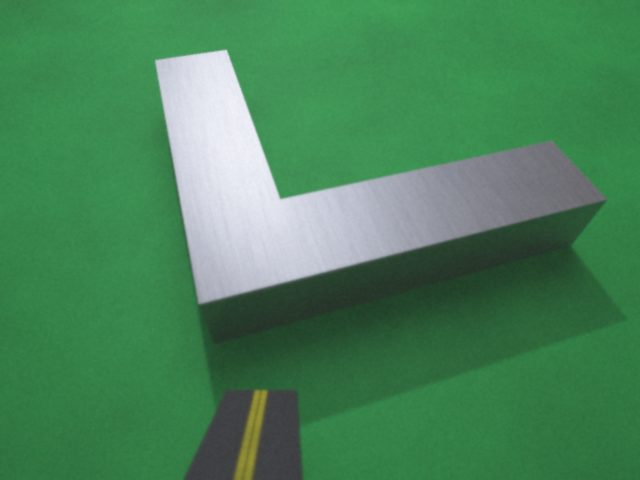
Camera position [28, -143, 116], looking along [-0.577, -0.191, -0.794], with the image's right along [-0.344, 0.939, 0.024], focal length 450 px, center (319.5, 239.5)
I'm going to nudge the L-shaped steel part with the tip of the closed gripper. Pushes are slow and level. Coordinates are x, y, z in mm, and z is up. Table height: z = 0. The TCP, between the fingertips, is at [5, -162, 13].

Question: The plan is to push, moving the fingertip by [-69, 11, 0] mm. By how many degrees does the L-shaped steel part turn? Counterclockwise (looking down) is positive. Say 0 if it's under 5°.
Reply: 15

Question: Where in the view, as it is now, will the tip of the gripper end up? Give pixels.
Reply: [389, 213]

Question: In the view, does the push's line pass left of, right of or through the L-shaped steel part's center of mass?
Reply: Right of it
